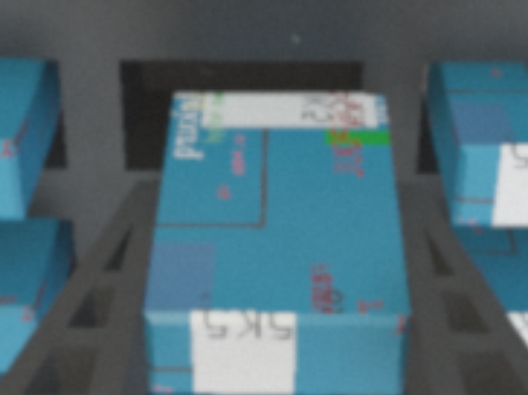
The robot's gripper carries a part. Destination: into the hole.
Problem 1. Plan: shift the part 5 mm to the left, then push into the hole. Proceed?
No. Tilt the part's rear end 5° toward the viewer, pivoting on its leading end. Then make that move, and push it straight in.
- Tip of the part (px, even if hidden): x=278, y=128
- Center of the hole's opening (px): x=240, y=117
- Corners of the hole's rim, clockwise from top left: x=118, y=59, x=363, y=61, x=357, y=173, x=125, y=170
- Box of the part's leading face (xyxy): [182, 96, 376, 159]
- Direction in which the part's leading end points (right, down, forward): [0.04, -0.60, 0.80]
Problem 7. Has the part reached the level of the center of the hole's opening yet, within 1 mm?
No
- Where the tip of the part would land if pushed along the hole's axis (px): x=278, y=112
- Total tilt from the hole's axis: 5°
